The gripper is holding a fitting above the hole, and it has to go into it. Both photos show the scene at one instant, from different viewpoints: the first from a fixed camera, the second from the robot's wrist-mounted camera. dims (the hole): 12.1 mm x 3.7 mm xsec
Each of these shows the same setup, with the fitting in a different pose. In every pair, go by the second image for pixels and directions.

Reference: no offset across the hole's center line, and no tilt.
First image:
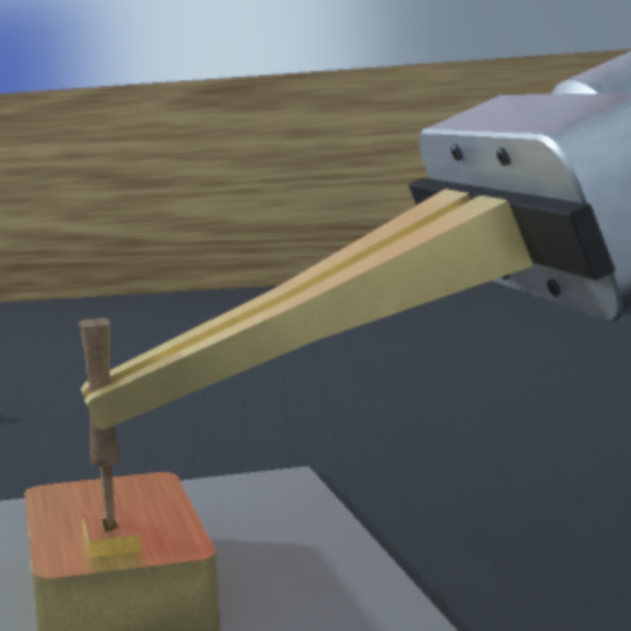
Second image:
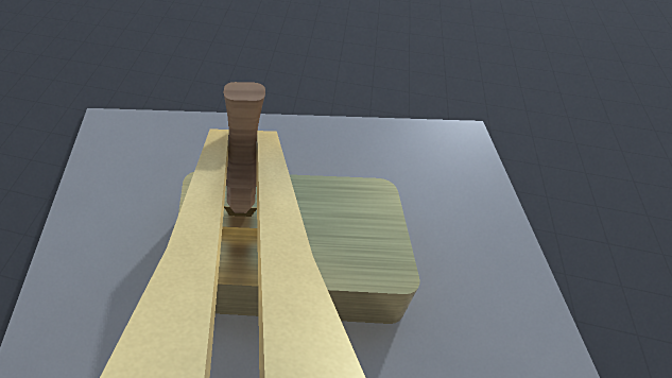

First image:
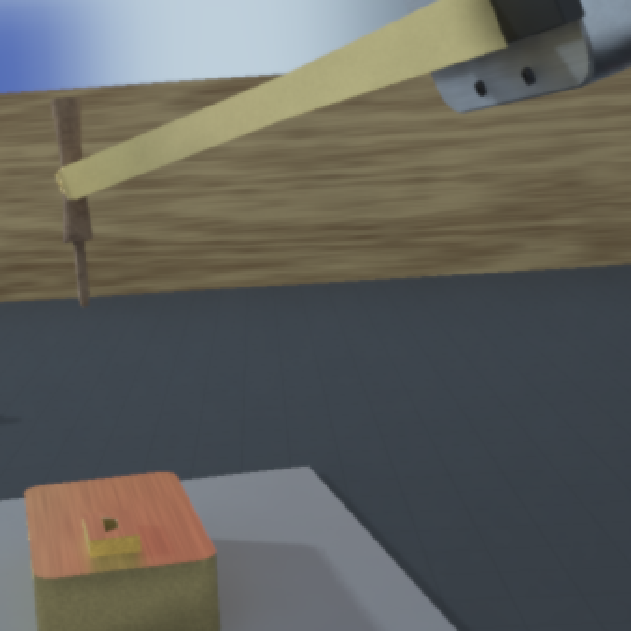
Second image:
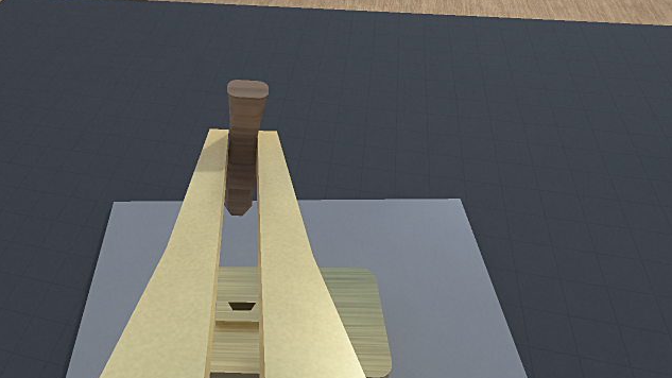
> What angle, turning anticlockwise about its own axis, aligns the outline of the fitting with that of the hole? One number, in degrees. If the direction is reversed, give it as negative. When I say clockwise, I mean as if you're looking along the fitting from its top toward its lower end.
0

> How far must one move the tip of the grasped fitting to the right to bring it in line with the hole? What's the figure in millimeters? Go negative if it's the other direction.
-2
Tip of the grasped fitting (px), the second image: (236, 213)

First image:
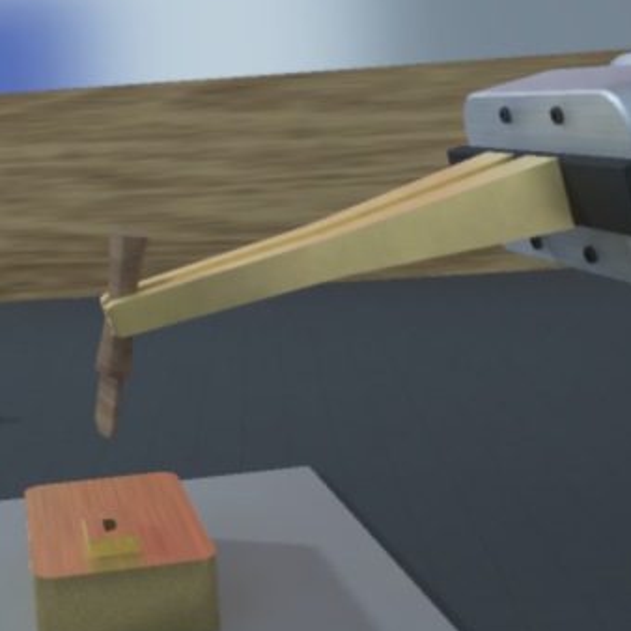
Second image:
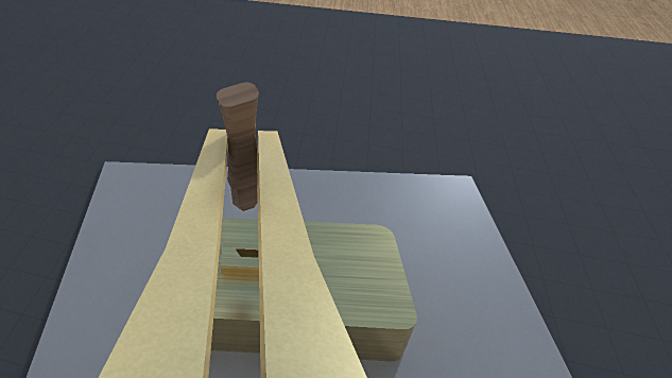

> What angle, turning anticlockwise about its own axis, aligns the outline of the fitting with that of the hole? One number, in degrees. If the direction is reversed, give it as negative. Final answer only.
-21

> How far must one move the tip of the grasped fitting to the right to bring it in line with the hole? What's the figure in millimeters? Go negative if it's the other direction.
2
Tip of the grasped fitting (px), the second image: (247, 207)
